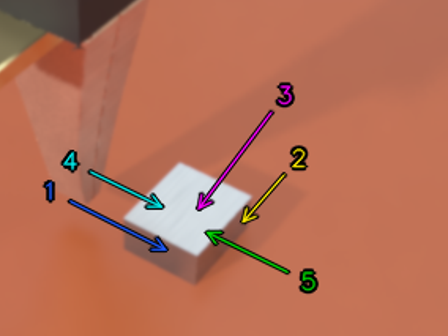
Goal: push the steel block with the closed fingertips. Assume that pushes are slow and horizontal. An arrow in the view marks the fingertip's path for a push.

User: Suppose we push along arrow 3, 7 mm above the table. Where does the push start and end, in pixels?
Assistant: From [271, 112] to [199, 208]

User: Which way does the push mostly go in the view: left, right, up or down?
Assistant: down

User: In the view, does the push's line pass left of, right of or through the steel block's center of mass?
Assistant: Through it

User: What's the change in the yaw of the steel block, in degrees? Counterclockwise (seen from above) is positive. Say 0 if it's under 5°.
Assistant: 0
